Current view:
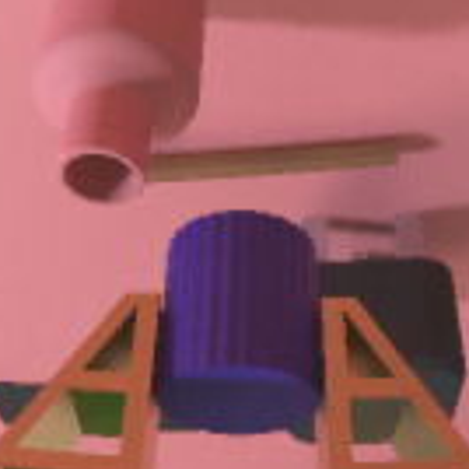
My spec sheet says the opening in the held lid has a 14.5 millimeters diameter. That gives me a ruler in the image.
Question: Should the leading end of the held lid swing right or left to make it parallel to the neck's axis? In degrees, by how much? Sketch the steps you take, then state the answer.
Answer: Leading end at x=241, y=254
20 mm back along its center line: x=238, y=386
If it were straight, that would be at x=238, y=386
The difference has a component of 0.0 px left
At about 8.2 px/mm, that's 0.0 / 8.2 = 0.0 mm
Its back end leans asin(0.0 / 20) = 0° that way
So: 0°
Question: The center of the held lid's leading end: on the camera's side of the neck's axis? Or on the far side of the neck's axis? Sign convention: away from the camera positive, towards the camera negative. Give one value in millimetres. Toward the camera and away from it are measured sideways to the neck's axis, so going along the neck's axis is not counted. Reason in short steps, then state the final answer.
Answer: Leading end at x=241, y=254, neck at x=99, y=178
Gap along the axis ≈ 7.6 mm
Pushed straight on, it lands at x=243, y=210
Its miss has a component of 17.8 px away from the camera
Scale that way ≈ 4.49 px/mm
Offset = 17.8 / 4.49 = 4.0 mm
So: 4.0
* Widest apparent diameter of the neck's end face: 91 px
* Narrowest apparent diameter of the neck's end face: 57 px
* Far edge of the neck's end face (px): x=99, y=206
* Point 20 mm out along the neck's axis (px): x=79, y=301
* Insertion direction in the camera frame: [0.04, -0.65, 0.76]
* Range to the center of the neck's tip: 12.2 cm
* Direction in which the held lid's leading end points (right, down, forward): [0.04, -0.65, 0.76]
